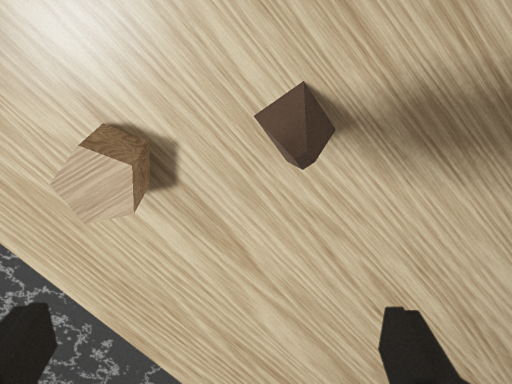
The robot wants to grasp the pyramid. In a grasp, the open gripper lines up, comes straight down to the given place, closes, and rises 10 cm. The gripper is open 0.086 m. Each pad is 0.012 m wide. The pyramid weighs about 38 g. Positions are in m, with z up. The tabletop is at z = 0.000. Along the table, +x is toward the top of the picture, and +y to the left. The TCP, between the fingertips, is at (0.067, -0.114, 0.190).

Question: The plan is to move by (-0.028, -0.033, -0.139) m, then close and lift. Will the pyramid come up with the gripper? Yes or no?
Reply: No

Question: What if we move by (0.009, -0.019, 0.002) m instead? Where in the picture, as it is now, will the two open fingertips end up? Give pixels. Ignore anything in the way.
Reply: (118, 302) and (461, 305)

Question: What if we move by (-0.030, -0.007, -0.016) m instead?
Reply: (113, 361) and (378, 364)

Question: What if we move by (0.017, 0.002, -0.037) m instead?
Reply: (86, 204) and (353, 207)
